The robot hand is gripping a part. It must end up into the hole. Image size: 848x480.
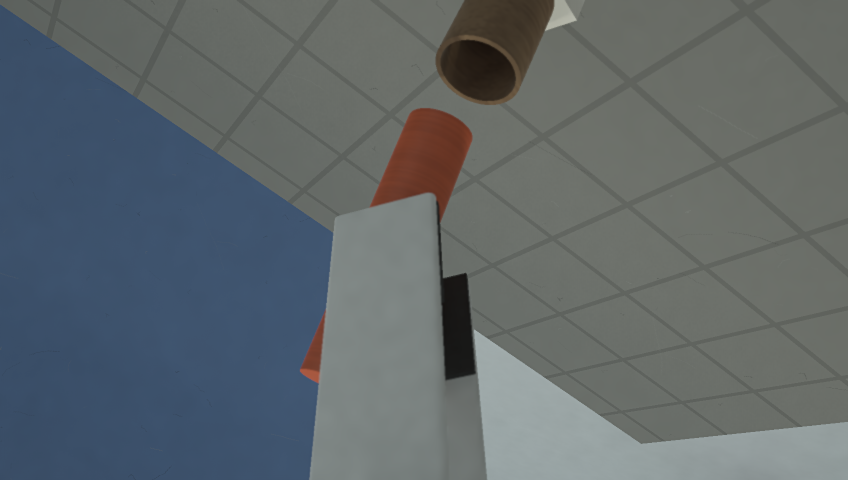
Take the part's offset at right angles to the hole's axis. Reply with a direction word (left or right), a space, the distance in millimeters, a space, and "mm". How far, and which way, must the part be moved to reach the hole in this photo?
right 2.0 mm
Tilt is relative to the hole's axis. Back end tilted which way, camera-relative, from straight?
Away from the camera.
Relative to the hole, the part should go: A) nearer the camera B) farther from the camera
A
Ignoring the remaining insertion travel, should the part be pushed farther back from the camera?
No.
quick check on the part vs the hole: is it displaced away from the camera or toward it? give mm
away from the camera, 4.2 mm
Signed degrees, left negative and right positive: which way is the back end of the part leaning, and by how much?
+4°
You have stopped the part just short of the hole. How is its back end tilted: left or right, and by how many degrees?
Right, 4°
